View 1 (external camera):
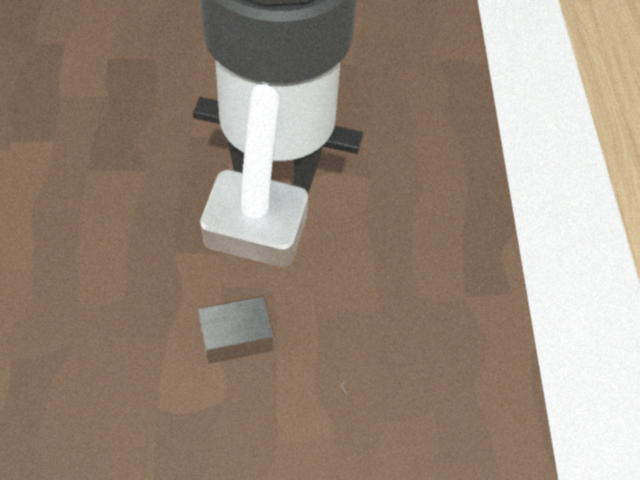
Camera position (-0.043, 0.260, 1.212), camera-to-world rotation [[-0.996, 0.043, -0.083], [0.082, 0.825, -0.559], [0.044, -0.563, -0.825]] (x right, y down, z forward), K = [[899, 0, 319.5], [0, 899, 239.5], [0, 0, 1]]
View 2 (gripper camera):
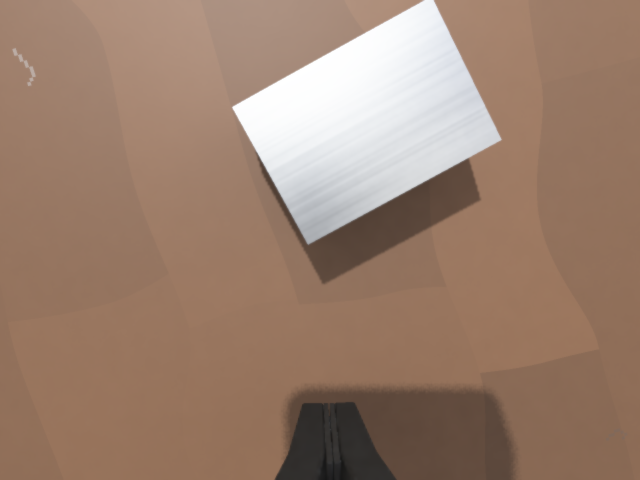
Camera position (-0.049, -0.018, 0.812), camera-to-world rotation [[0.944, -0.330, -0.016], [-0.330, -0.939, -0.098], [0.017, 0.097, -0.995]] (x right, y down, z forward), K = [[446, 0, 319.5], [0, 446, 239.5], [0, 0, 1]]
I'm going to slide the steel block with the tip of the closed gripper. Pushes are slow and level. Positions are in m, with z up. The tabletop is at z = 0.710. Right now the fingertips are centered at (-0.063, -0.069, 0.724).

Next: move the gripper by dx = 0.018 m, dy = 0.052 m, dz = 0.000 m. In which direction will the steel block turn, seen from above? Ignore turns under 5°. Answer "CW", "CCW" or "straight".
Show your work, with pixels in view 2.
The push goes from (329, 454) to (326, 188).
In view 2, it goes mostly up.
The center of mass is at (362, 131). Projected to the push's height, it's at (365, 127).
The push's line passes left of the center of mass.
Pushing up, left of the center of mass, turns it clockwise.
Answer: CW
